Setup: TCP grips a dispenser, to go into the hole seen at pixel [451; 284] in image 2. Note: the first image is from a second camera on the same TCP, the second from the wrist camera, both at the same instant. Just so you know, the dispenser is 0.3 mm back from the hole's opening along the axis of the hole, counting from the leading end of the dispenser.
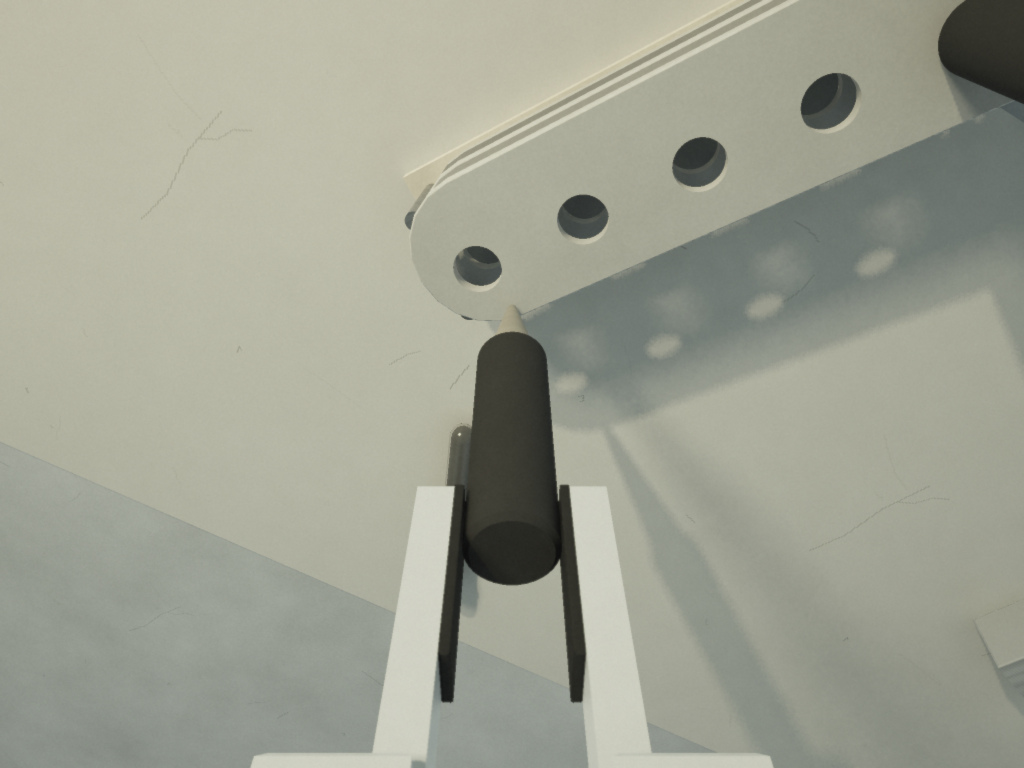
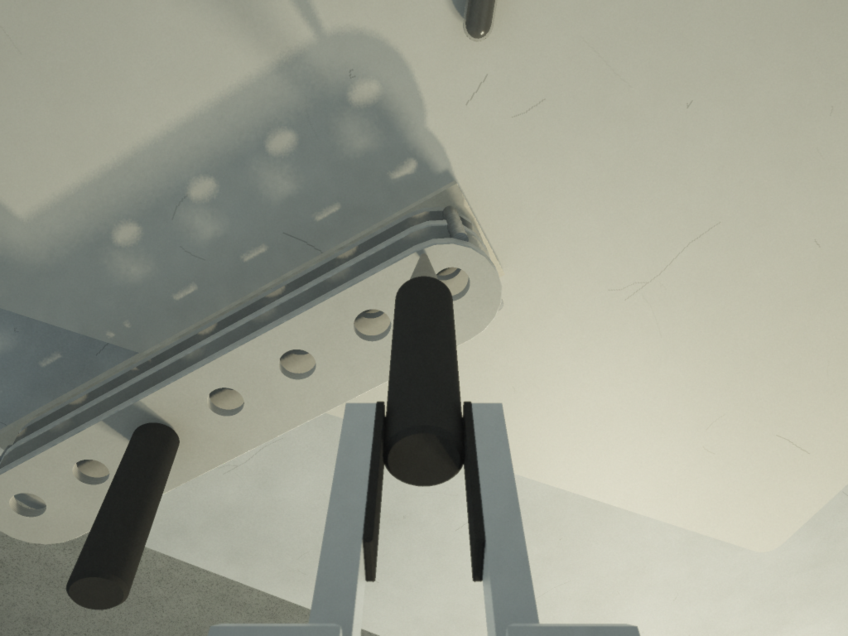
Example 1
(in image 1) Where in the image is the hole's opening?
(477, 269)
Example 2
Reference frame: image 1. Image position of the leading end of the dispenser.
(512, 308)
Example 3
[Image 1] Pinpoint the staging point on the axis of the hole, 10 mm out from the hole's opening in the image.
(471, 286)
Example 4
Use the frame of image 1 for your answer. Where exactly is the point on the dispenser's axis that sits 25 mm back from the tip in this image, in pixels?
(512, 358)
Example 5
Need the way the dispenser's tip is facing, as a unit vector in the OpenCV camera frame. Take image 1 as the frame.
[0.00, -0.52, 0.86]
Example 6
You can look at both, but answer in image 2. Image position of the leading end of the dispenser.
(423, 256)
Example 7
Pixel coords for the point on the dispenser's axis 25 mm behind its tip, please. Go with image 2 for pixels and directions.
(423, 298)
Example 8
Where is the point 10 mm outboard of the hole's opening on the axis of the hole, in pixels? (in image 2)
(455, 300)
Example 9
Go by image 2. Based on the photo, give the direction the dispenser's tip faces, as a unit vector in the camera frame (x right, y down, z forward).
[0.00, -0.52, 0.86]
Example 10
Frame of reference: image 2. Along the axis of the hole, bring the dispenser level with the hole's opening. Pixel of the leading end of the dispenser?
(423, 256)
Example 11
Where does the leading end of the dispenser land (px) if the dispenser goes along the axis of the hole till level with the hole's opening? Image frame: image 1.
(512, 308)
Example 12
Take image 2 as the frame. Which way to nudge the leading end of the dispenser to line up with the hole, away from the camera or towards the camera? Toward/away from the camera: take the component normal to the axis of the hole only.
Away
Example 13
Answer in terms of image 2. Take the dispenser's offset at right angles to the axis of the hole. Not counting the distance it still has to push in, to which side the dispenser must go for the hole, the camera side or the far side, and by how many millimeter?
To the far side, 12 mm.
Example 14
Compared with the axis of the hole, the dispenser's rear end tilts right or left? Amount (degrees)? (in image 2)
5.9 deg left
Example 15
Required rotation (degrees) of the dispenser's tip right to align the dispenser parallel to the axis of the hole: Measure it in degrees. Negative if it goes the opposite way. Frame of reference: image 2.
-5.9
